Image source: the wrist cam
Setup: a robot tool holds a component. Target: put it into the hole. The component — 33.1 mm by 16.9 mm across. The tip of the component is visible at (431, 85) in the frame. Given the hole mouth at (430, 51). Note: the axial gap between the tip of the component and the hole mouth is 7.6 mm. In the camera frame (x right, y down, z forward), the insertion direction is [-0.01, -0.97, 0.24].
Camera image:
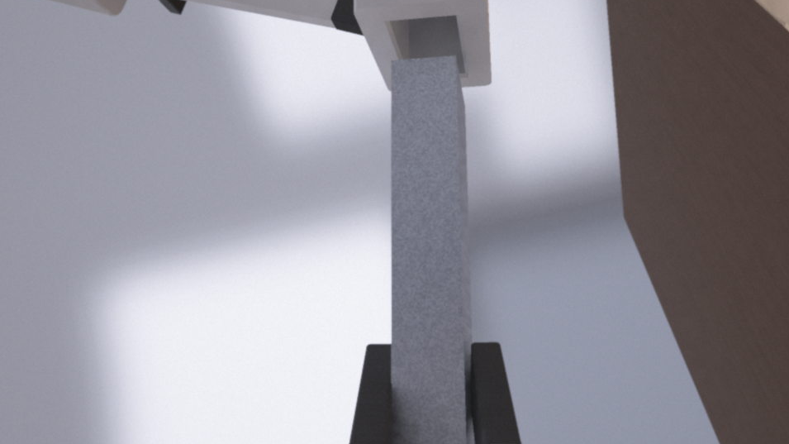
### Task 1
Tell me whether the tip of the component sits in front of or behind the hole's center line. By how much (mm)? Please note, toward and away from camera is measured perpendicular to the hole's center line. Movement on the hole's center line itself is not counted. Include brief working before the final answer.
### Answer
Tip at (431, 85), hole at (430, 51)
Gap along the axis ≈ 7.6 mm
Pushed straight in, it lands at (430, 61)
Its miss has a component of 9.3 px away from the viewer
Scale that way ≈ 1.69 px/mm
Offset = 9.3 / 1.69 = 5.5 mm
Answer: 5.5 mm behind
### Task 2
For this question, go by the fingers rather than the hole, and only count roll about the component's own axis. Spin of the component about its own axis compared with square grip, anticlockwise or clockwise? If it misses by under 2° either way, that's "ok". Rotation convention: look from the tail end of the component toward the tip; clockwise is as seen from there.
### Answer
Anticlockwise
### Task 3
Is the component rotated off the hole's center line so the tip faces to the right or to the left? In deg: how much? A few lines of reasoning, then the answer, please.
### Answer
Tip at (431, 85)
50 mm back along its center line: (434, 259)
If it were straight, that would be at (434, 259)
The difference has a component of 0.1 px to the left
At about 3.76 px/mm, that's 0.1 / 3.76 = 0.0 mm
Its tail end leans asin(0.0 / 50) = 0° that way
Answer: 0°
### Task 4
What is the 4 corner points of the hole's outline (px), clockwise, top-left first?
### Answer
(388, 23), (456, 17), (465, 76), (409, 80)
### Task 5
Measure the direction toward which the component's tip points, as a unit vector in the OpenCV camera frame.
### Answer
[-0.01, -0.97, 0.24]
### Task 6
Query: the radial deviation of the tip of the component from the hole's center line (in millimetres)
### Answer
5.5
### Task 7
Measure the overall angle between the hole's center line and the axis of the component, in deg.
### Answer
0
